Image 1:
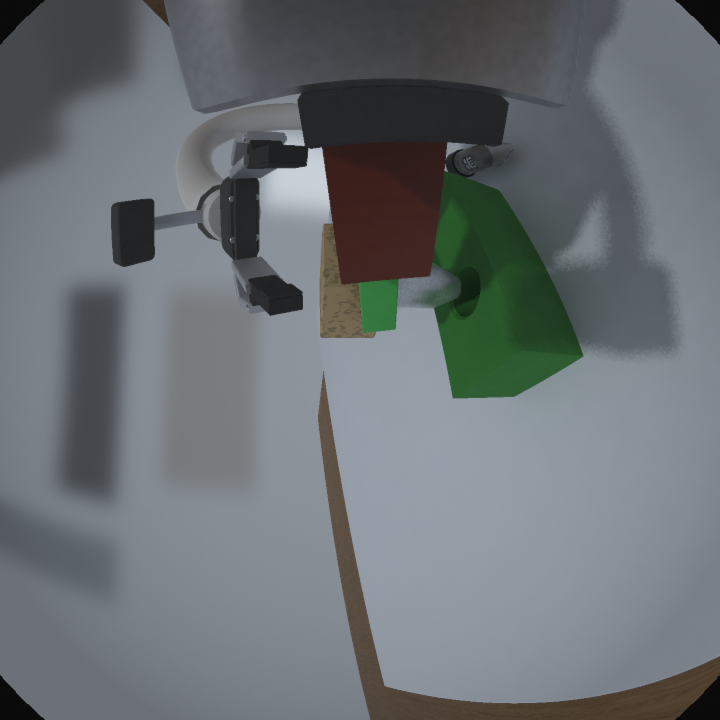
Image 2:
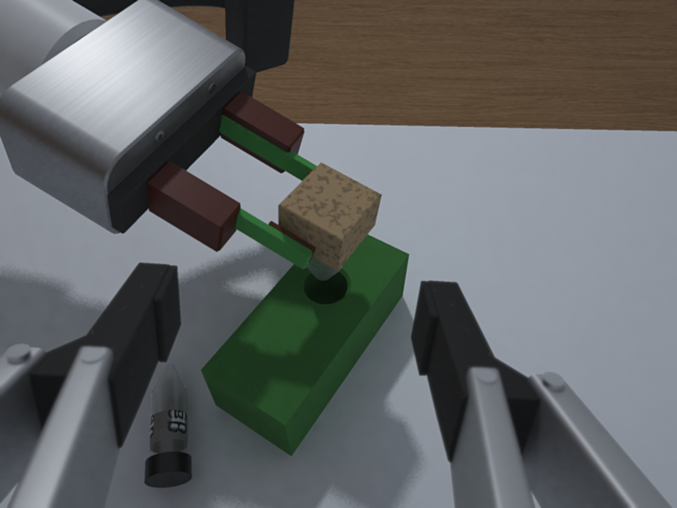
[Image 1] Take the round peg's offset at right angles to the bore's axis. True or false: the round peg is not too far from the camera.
True
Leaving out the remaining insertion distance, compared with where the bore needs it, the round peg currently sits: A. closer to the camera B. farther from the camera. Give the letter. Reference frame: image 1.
A
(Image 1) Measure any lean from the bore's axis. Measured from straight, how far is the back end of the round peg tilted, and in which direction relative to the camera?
4.0°, away from the camera
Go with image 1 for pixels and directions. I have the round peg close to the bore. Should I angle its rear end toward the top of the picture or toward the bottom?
Top
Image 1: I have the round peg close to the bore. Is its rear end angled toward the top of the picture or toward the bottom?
Bottom
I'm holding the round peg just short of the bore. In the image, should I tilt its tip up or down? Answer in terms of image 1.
Down
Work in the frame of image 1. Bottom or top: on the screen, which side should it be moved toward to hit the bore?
bottom
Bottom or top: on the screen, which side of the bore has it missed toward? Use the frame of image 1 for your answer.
top
